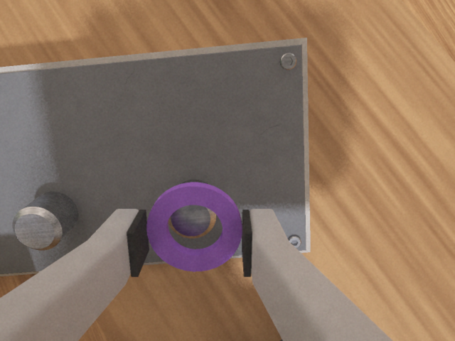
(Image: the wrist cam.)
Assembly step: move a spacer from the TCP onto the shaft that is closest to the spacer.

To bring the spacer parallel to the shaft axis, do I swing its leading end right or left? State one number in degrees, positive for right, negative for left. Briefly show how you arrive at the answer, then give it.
Leading end at [195, 225]
10 mm back along its center line: [192, 239]
If it were straight, that would be at [192, 239]
The difference has a component of 0.0 px right
At about 3.02 px/mm, that's 0.0 / 3.02 = 0.0 mm
Its back end leans asin(0.0 / 10) = 0° that way
Final answer: 0
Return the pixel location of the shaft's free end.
[190, 218]
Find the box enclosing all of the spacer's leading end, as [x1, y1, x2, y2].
[149, 182, 241, 264]
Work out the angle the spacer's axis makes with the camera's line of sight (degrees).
28
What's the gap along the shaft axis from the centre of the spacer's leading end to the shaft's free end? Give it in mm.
5.1 mm
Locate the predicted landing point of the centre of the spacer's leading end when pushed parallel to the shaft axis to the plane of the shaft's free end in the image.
[196, 218]
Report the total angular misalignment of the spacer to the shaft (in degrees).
0
